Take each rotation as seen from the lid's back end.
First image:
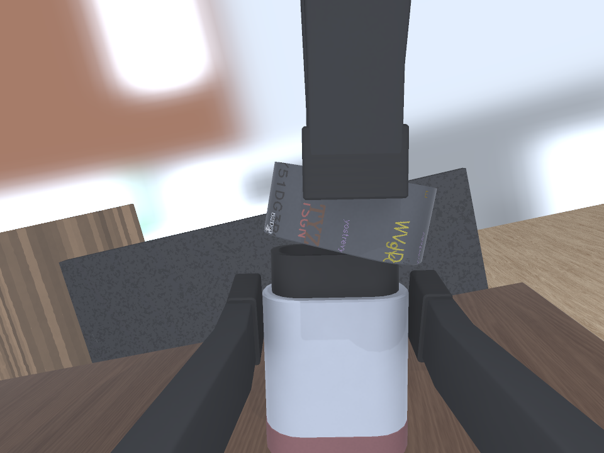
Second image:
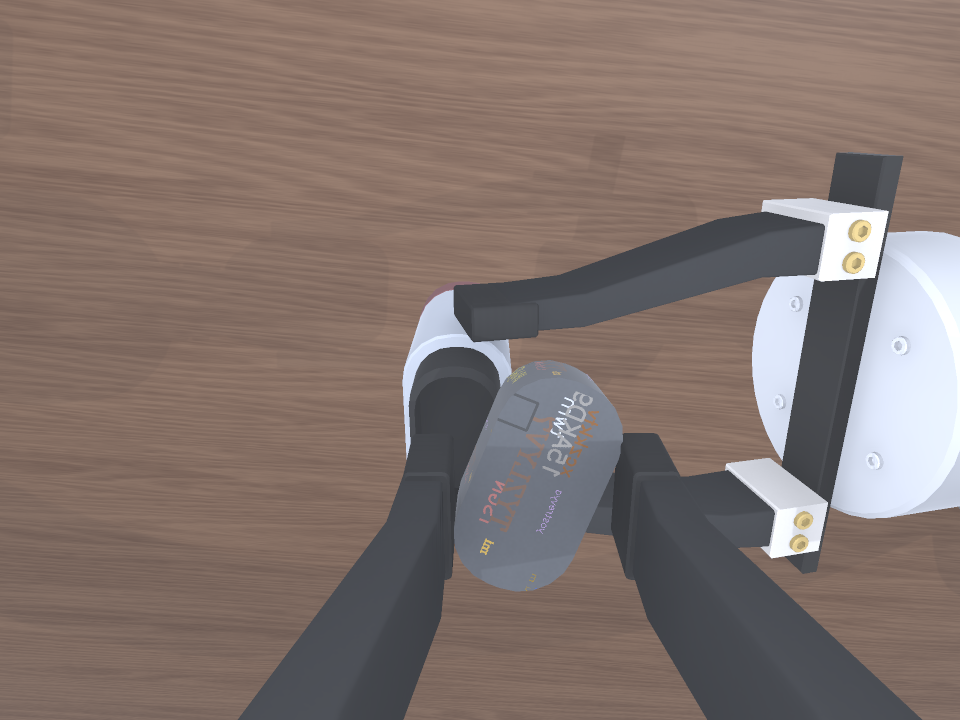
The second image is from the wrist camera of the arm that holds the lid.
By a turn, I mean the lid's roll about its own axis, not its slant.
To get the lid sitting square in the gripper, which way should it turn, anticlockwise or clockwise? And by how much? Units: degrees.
22 degrees anticlockwise
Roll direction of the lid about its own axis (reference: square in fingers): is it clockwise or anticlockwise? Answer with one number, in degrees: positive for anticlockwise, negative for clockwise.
-22
